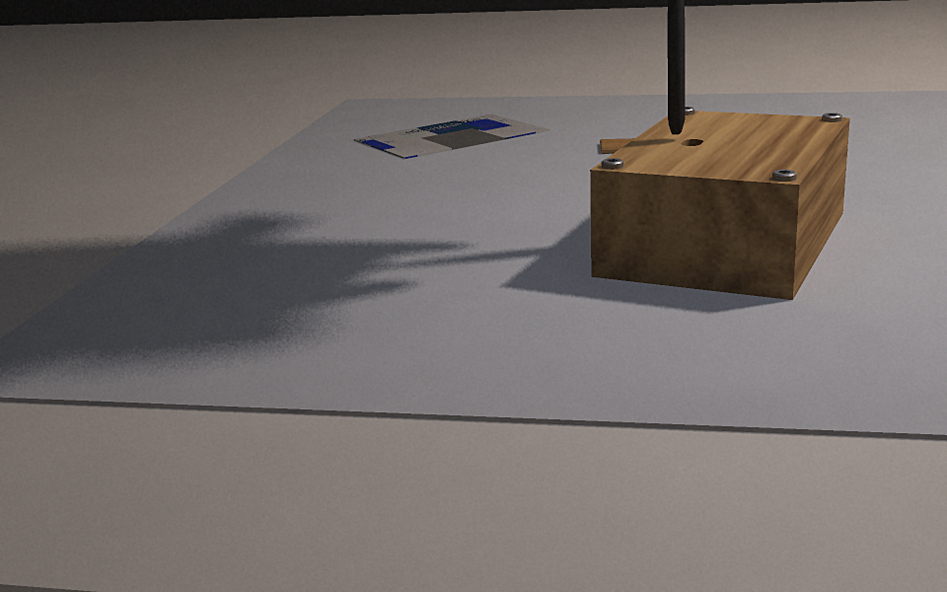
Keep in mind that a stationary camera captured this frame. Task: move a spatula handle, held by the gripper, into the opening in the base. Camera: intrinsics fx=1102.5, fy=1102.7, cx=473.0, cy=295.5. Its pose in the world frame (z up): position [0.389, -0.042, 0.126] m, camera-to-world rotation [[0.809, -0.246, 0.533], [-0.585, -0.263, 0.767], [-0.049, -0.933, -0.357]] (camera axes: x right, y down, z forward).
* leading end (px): [676, 132]
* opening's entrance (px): [692, 142]
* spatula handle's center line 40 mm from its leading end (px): [676, 15]
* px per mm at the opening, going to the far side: 0.7
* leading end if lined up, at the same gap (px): [692, 135]
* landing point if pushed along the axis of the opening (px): [676, 140]

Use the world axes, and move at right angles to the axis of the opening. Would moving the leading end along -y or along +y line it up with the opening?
-y

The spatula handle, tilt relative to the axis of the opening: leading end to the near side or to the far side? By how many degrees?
far side, 2 degrees

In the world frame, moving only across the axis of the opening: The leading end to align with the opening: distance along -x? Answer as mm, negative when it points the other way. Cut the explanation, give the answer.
-1

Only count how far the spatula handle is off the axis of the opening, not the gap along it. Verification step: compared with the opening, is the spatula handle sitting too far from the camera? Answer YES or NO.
YES

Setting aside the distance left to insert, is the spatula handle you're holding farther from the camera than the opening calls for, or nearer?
Farther

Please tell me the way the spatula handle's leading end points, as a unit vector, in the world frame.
[0.04, 0.01, -1.00]

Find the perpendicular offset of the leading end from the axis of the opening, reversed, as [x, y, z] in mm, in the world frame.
[1.0, -6.4, 0.0]

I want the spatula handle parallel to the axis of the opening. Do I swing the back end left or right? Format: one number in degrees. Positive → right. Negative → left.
1
